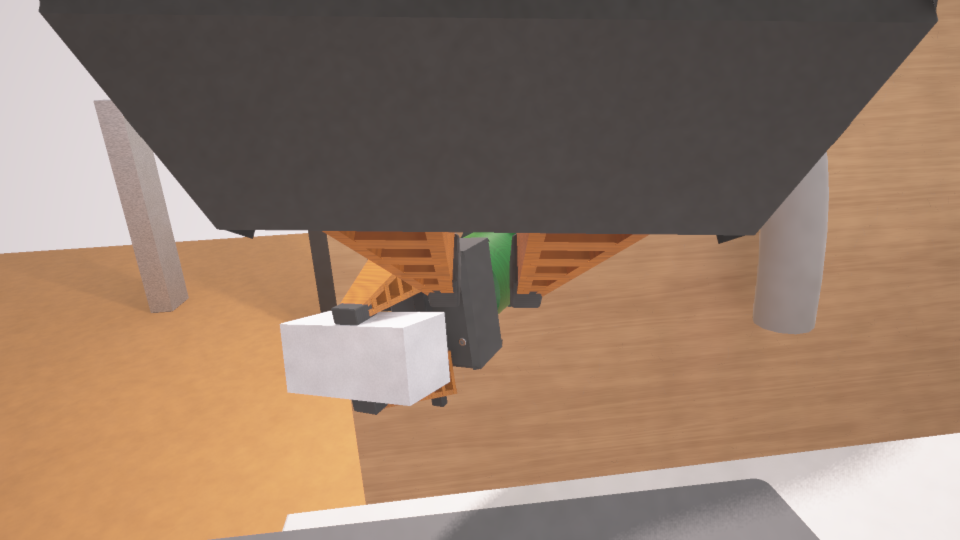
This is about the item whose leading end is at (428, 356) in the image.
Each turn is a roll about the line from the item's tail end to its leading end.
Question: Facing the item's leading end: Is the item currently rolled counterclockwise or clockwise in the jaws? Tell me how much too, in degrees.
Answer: clockwise, 11 degrees
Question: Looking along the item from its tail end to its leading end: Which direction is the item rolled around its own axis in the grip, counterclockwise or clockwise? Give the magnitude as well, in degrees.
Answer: counterclockwise, 11 degrees
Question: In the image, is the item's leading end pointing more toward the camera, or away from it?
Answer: toward
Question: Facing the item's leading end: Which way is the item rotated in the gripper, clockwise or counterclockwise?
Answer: clockwise
